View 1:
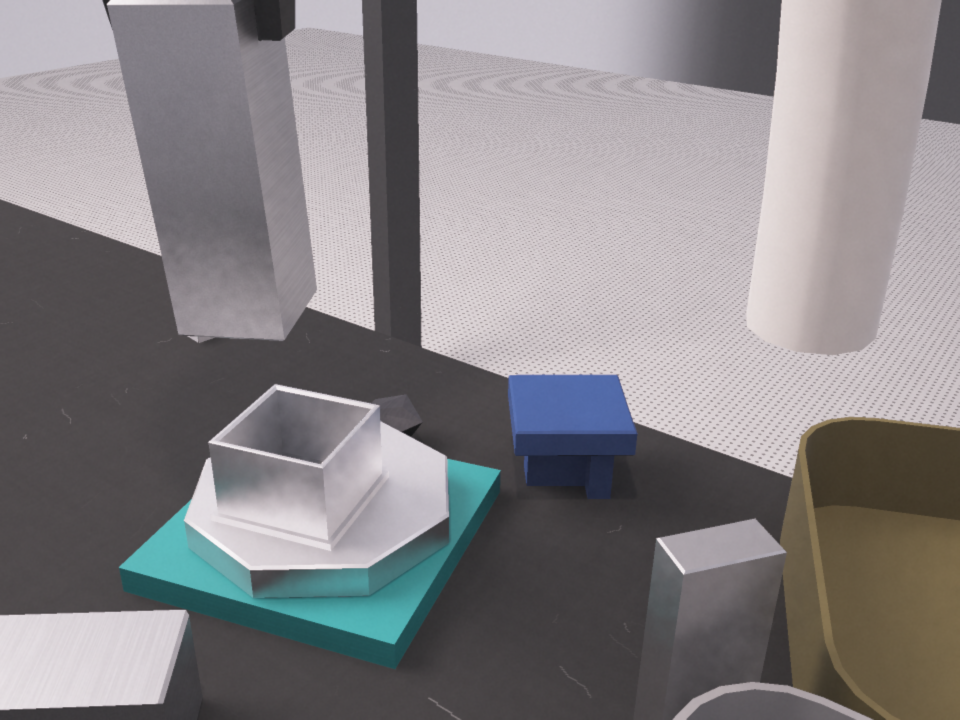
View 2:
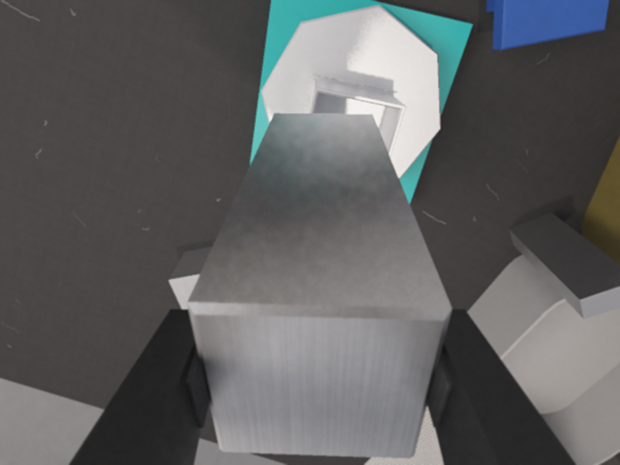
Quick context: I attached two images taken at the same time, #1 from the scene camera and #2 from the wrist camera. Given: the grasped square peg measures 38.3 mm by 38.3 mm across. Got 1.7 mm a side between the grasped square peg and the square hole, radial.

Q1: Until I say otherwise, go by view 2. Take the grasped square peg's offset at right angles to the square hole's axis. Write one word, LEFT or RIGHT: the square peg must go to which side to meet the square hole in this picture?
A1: RIGHT
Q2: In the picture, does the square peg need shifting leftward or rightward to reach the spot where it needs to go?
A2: It needs shifting rightward.
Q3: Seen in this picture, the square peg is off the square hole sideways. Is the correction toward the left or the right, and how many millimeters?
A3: Toward the right, 15.3 mm
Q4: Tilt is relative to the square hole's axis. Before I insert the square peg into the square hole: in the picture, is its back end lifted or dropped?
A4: Dropped
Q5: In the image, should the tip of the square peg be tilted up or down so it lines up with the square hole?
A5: down
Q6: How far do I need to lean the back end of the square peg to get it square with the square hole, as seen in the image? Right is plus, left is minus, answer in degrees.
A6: 2°
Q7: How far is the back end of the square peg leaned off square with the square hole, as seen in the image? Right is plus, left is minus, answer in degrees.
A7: -2°
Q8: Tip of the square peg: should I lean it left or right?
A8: Left.
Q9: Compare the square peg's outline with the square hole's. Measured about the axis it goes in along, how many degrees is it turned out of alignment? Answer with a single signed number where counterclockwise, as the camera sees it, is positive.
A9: +11 degrees
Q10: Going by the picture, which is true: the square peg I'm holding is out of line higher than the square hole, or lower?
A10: higher
